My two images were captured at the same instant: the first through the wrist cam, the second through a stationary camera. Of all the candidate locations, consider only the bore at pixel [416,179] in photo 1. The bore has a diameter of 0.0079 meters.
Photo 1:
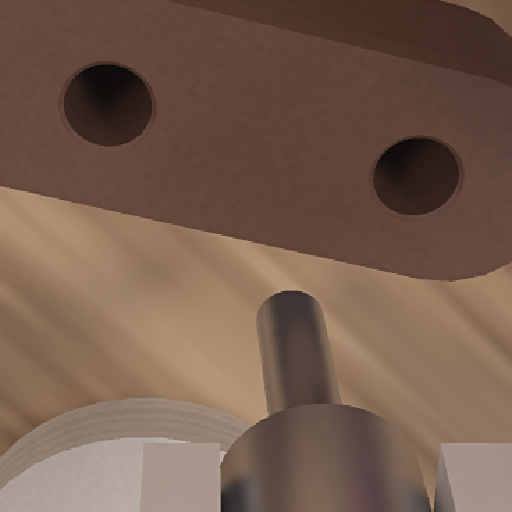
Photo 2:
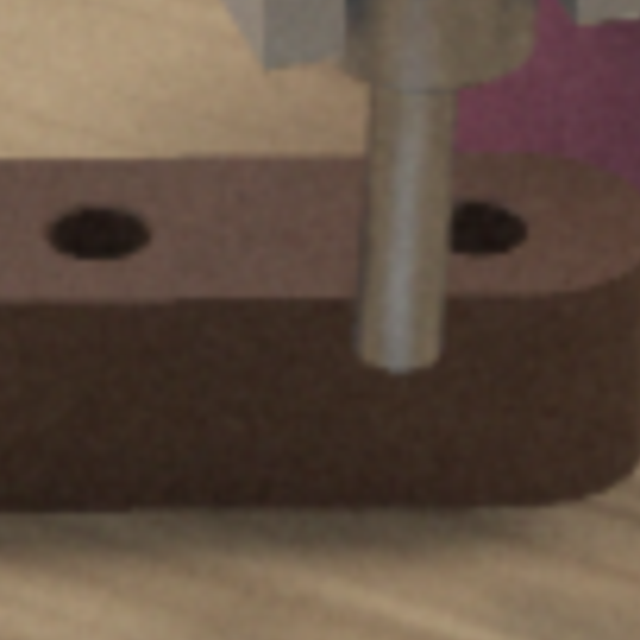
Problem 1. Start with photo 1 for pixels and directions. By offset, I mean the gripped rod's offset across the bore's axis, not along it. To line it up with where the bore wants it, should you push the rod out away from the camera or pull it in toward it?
Pull in
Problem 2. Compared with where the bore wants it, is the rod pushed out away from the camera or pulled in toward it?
Pushed out
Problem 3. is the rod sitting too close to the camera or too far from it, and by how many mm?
too far from the camera, 12.5 mm
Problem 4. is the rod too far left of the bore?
yes
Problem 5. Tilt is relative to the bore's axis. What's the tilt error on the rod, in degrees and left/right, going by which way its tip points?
2° left
